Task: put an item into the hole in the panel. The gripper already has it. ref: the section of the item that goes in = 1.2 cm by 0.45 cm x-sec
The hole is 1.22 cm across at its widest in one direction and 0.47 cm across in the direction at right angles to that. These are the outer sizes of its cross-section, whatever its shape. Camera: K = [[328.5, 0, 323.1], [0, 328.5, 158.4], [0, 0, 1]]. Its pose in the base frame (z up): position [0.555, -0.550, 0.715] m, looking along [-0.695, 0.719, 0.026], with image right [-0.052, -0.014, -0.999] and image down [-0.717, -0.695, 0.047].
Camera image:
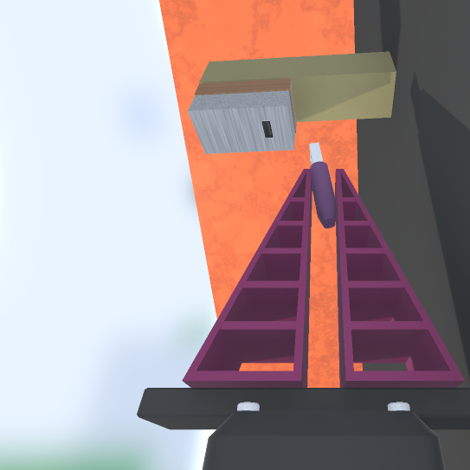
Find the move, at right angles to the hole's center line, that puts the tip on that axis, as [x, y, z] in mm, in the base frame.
[-9.5, 0.0, 27.6]
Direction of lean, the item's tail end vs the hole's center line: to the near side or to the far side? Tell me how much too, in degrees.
far side, 7°
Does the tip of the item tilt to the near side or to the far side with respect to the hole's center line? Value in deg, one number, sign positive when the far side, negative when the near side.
-7
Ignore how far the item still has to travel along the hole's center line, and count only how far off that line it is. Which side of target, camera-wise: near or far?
Near.
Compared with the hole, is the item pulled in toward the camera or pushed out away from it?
Pulled in
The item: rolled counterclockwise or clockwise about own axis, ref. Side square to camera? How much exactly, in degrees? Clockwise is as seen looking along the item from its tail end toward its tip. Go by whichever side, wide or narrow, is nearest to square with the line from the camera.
clockwise, 7°
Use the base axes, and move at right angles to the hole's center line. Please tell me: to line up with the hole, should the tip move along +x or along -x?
-x
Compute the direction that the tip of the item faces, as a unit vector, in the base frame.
[0.16, 0.97, 0.16]
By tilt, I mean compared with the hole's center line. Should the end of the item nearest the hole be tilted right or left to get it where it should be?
right
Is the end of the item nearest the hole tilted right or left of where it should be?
left
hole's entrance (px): (267, 129)
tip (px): (314, 150)
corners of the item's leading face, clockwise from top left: (309, 143), (318, 142), (318, 157), (309, 158)
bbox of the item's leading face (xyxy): [309, 142, 318, 158]
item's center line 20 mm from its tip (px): (321, 185)
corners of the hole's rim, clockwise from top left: (261, 121), (269, 120), (273, 137), (265, 137)
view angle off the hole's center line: 40°
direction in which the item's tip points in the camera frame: [-0.18, -0.78, 0.59]
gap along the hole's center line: 30.0 mm
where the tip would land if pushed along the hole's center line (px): (314, 113)
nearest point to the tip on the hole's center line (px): (261, 167)
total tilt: 13°
